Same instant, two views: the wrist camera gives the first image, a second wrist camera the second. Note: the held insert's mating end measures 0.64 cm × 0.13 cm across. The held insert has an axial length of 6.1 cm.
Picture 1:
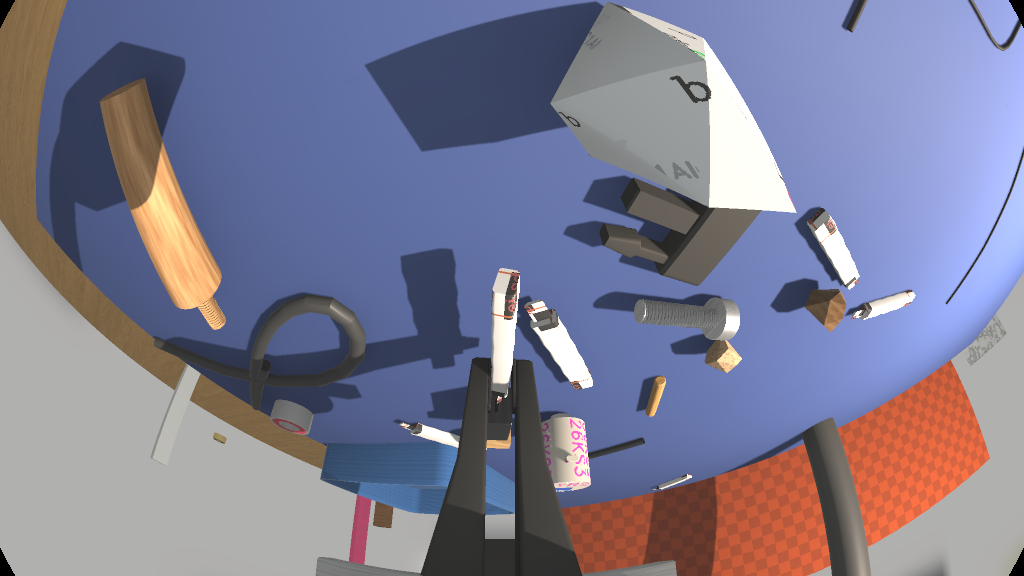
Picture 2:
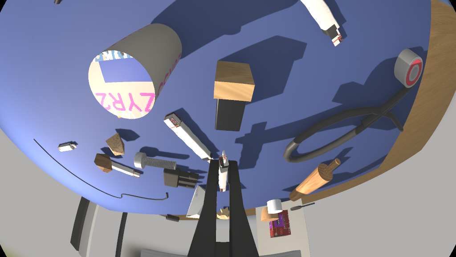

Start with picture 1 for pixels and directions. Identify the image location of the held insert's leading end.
[500, 396]
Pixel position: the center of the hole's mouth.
[497, 404]
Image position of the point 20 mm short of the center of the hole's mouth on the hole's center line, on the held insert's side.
[501, 383]
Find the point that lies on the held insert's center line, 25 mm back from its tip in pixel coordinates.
[502, 361]
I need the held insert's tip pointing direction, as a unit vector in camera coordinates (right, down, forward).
[-0.05, 0.69, 0.72]
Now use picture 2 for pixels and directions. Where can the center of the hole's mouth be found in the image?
[227, 119]
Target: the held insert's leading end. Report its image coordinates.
[224, 153]
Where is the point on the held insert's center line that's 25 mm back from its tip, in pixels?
[223, 170]
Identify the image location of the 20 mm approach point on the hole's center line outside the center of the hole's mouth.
[224, 140]
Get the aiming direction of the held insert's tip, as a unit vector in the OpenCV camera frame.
[0.05, -0.68, -0.73]
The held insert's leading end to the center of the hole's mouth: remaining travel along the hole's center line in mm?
24 mm
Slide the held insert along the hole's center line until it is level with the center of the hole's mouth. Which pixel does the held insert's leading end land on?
[227, 128]
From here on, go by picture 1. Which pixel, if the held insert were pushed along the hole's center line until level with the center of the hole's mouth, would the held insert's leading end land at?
[496, 419]
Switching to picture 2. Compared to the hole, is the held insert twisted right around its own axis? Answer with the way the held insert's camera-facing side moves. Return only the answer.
Yes
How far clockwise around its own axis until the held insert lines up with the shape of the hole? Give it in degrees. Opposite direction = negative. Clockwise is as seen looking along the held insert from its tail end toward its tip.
-12
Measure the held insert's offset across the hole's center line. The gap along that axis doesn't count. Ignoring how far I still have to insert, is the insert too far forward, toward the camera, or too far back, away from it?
It's too far forward.
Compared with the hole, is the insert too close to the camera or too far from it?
Too close
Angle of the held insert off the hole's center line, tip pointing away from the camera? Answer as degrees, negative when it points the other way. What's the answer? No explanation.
-1
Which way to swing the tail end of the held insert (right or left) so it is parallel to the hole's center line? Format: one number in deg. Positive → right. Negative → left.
-3
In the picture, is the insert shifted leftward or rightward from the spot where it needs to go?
It's shifted rightward.
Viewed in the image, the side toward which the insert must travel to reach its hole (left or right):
Left
